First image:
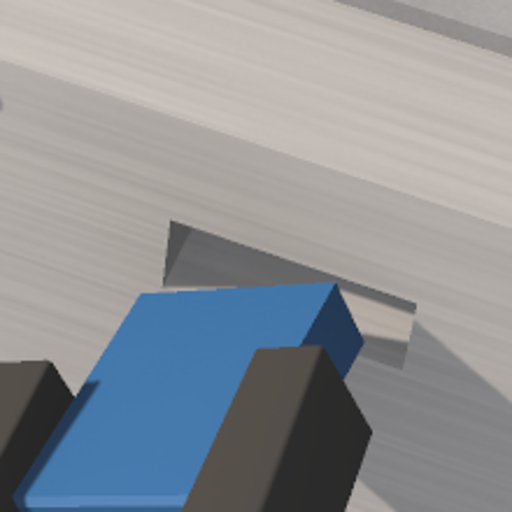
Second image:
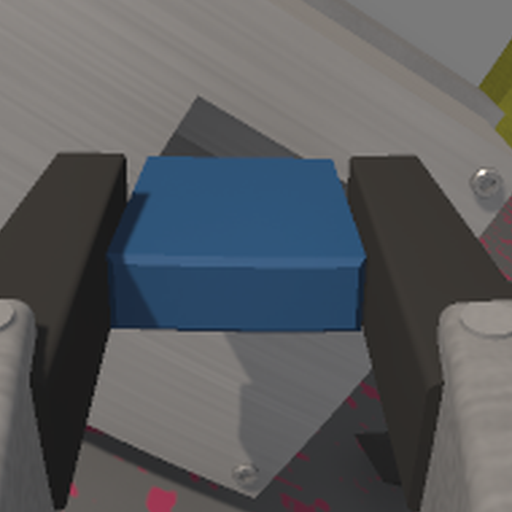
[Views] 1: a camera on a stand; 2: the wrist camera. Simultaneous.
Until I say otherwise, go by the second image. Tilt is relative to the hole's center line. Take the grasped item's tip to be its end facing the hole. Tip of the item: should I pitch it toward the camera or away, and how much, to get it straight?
Toward, 5°
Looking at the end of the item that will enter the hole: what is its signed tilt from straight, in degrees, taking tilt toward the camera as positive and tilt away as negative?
-5°
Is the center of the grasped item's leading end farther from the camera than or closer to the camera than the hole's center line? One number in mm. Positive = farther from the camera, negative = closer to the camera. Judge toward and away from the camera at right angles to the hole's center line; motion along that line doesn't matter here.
-0.4
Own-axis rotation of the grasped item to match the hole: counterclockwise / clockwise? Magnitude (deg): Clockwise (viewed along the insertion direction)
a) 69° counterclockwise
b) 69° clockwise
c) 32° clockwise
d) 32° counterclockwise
c
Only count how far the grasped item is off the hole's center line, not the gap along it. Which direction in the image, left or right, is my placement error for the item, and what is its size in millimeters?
Left, 3.4 mm
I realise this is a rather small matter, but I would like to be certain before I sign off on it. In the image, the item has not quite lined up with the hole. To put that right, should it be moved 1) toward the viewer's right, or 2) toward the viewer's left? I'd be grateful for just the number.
1
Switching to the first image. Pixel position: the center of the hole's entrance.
(286, 295)
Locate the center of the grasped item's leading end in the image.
(253, 313)
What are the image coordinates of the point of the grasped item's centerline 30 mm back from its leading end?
(148, 490)
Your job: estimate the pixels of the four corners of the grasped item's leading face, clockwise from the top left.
(151, 294), (334, 283), (358, 332), (175, 341)
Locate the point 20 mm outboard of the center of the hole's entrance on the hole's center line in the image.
(228, 420)
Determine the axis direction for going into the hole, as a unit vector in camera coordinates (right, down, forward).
[0.37, -0.67, 0.64]
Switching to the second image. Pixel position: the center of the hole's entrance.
(262, 178)
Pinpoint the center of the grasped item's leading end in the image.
(239, 185)
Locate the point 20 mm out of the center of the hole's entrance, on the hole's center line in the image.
(267, 239)
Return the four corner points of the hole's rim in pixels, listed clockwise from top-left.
(197, 95), (366, 194), (321, 254), (155, 161)
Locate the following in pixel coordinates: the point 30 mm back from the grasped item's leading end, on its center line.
(236, 272)
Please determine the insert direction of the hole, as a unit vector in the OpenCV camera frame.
[-0.04, -0.24, 0.97]
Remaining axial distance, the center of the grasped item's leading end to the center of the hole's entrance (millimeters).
2.8 mm
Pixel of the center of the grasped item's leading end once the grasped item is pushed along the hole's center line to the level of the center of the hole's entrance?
(239, 177)
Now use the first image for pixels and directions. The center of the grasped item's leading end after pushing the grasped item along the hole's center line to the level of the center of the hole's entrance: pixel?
(261, 296)
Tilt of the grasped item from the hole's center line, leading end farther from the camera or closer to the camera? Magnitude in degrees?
Farther, 3°
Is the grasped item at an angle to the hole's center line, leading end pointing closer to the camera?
No
